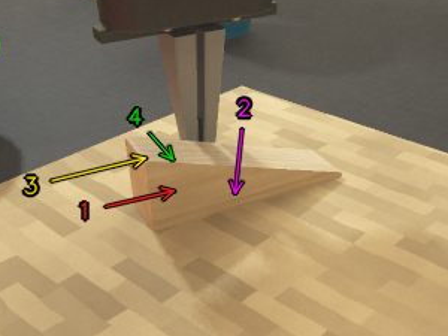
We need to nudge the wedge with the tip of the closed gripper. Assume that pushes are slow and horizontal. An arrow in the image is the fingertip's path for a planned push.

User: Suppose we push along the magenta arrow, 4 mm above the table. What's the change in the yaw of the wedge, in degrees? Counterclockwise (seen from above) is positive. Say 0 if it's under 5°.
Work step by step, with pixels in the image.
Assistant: The push goes from (242, 129) to (235, 193).
In the image, it goes mostly down.
The center of mass is at (212, 175). Projected to the push's height, it's at (213, 189).
The push's line passes right of the center of mass.
Pushing down, right of the center of mass, turns it clockwise.
Answer: -24
